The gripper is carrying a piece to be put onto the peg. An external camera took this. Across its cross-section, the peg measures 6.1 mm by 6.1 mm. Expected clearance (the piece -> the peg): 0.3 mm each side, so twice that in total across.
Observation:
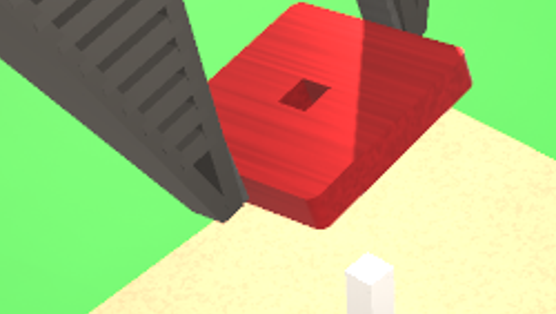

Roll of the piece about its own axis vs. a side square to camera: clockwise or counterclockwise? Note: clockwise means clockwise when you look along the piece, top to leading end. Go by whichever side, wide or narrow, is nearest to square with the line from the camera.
Counterclockwise

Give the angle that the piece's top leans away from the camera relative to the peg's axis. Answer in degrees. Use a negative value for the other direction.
1

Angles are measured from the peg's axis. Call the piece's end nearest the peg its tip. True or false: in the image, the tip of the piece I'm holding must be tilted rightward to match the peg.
False

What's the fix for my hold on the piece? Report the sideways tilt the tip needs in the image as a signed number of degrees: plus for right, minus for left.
-14°

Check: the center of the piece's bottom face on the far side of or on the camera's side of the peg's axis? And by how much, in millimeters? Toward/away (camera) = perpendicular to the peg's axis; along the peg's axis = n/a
7 mm to the far side

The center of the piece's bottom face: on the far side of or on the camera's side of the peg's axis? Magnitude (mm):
7 mm to the far side

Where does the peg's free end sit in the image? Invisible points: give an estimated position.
x=369, y=268

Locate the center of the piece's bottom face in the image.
x=315, y=126

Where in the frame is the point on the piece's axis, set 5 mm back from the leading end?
x=307, y=103

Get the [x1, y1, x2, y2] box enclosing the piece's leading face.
[158, 31, 478, 233]

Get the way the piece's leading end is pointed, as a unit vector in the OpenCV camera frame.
[0.28, 0.67, 0.69]

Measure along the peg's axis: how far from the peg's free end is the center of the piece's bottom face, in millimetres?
27 mm

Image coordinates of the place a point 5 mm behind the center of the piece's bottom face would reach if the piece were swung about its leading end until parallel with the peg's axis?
x=314, y=103

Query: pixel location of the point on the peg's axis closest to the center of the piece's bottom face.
x=364, y=151

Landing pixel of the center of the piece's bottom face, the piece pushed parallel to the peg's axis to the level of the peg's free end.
x=323, y=243
